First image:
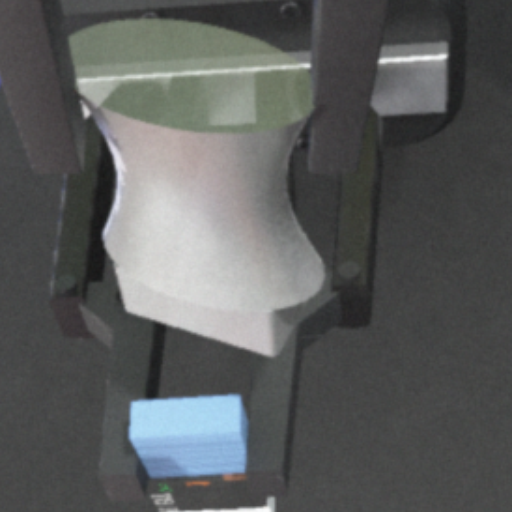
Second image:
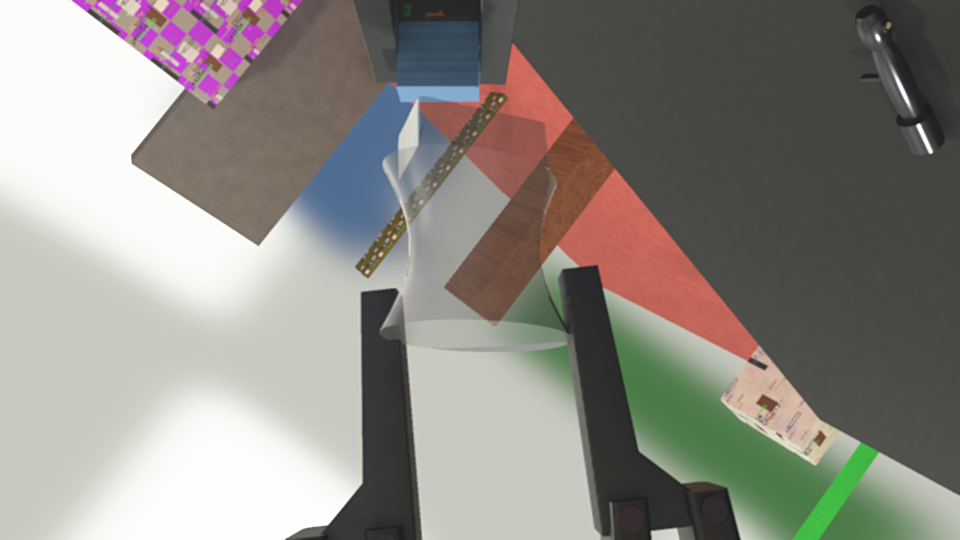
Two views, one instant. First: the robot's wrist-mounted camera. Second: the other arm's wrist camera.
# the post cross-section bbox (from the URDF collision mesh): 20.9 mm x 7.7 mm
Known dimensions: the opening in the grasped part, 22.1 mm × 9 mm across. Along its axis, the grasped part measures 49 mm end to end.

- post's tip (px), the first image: (184, 416)
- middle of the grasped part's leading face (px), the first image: (219, 300)
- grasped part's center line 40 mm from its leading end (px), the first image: (192, 123)
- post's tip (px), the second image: (438, 94)
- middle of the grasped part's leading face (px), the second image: (471, 130)
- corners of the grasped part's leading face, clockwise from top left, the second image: (419, 93), (546, 122), (514, 160), (397, 138)
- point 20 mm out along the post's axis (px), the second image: (436, 166)
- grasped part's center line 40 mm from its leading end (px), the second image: (478, 294)
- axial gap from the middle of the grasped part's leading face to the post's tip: 17 mm
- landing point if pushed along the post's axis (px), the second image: (472, 63)
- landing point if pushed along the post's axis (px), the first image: (233, 348)
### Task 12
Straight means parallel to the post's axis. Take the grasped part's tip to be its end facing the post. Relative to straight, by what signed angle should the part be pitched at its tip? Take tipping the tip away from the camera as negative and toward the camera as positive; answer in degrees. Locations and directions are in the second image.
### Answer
+9°
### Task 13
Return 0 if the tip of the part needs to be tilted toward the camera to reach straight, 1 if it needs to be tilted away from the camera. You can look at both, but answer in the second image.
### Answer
0
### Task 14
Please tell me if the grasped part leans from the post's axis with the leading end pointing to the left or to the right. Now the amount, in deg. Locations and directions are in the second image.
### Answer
left, 2°
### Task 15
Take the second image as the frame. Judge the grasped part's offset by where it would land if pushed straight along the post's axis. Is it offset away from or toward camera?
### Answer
Toward
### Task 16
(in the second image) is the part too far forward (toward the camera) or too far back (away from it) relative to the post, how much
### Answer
too far forward, 15 mm
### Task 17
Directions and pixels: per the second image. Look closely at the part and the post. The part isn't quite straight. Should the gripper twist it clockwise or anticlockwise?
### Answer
anticlockwise
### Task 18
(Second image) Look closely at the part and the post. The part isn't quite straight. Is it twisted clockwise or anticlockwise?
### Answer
clockwise
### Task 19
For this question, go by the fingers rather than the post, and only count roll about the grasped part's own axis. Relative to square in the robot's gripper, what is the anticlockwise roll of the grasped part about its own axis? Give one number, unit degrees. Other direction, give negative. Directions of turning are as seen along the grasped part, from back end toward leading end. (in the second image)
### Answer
-25
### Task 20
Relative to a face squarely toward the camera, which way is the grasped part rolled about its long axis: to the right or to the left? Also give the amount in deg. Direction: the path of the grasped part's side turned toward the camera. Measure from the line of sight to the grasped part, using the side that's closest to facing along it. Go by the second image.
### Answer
right, 23°
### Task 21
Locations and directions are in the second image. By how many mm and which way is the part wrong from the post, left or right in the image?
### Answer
8 mm right
